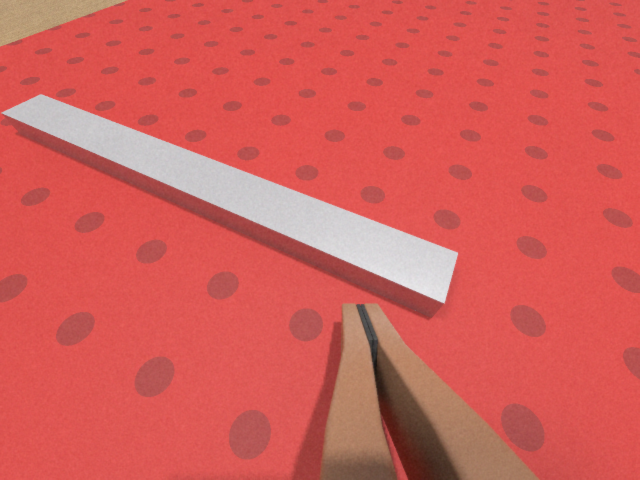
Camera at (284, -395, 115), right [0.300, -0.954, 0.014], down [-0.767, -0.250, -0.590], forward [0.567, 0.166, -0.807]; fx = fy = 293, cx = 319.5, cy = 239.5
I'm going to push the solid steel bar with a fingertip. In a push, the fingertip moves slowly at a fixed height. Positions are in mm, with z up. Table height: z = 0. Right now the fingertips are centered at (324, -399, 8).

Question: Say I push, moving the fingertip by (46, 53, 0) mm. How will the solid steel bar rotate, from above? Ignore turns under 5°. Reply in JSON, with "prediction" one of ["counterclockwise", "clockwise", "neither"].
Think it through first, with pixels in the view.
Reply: The push goes from (359, 328) to (275, 209).
In the view, it goes mostly up.
The center of mass is at (191, 180).
The push's line passes right of the center of mass.
Pushing up, right of the center of mass, turns it counterclockwise.
Answer: {"prediction": "counterclockwise"}
